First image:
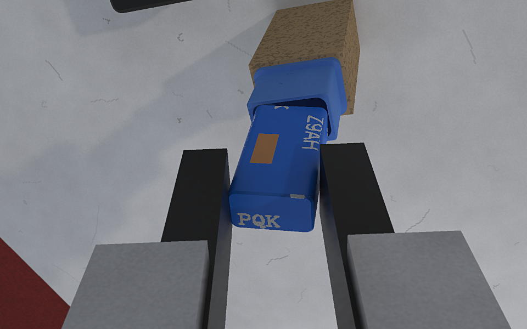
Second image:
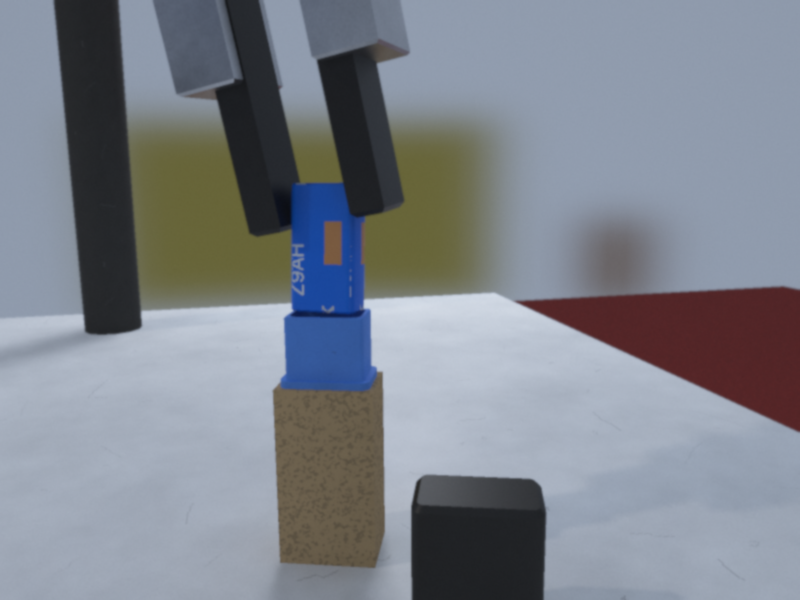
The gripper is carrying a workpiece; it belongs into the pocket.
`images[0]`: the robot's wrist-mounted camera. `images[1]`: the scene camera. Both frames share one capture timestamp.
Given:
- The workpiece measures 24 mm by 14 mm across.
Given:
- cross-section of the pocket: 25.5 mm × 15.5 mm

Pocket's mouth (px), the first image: [291, 121]
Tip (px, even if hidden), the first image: [291, 122]
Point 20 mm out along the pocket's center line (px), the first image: [282, 152]
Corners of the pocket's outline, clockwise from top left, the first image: [250, 106], [325, 96], [332, 137], [261, 145]
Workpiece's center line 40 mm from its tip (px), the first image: [273, 201]
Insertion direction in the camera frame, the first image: [0.18, -0.54, 0.82]
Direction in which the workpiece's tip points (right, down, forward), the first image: [0.17, -0.61, 0.77]
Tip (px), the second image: [327, 310]
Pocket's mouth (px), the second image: [328, 312]
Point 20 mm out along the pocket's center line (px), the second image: [326, 257]
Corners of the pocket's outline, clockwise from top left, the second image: [287, 316], [299, 308], [366, 309], [359, 317]
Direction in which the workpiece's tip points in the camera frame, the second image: [-0.02, 1.00, 0.08]
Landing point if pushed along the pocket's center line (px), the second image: [328, 312]
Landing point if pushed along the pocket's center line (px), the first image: [292, 121]
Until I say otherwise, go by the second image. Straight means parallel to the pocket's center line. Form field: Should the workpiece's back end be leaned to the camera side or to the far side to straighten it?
The back end should be leaned 5° to the camera side.
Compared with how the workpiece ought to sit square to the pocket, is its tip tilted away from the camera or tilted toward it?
Toward it
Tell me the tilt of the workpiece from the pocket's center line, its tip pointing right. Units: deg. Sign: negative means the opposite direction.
-2
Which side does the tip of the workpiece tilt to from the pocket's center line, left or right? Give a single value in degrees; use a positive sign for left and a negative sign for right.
+2
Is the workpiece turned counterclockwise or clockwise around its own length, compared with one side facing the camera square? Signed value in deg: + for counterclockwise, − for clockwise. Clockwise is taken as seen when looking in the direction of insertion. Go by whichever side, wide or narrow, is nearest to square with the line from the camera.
-23
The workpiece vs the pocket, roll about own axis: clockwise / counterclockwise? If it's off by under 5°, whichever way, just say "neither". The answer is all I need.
Clockwise
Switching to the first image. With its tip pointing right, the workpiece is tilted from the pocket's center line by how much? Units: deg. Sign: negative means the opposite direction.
-2
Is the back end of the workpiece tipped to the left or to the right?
right
